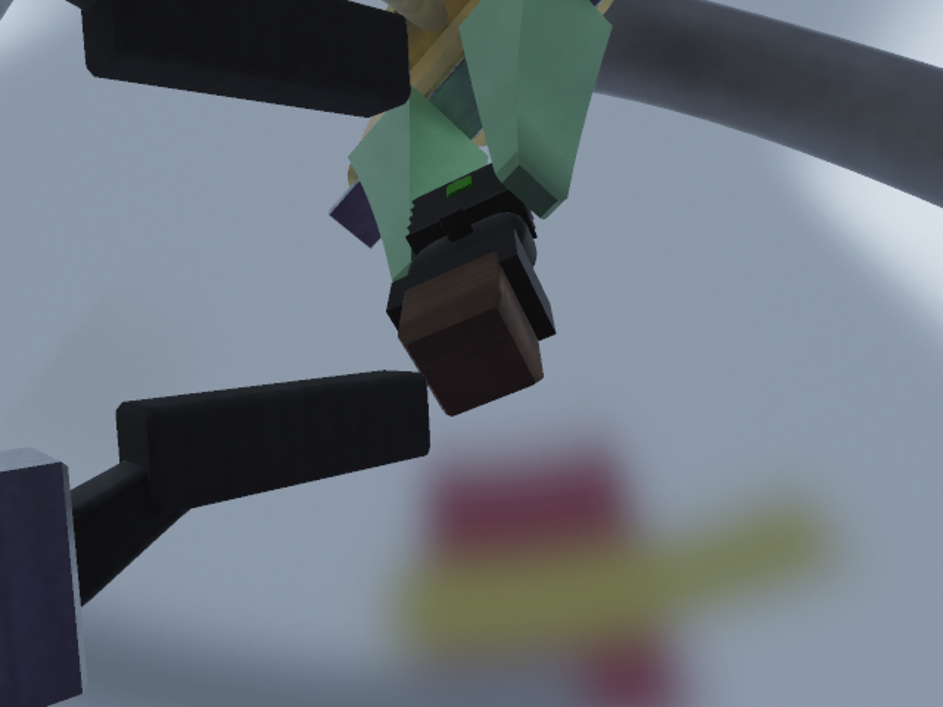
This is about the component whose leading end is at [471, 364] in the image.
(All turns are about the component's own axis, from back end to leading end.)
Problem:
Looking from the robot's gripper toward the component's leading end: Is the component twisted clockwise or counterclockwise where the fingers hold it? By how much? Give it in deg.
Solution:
Counterclockwise, 21°
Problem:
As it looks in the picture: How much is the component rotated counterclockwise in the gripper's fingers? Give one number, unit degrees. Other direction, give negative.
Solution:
-21
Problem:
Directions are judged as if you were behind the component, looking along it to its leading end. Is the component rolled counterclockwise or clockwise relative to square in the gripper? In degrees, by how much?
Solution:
Counterclockwise, 21°
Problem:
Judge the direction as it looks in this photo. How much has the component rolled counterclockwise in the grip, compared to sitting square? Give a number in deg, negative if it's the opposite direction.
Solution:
-21
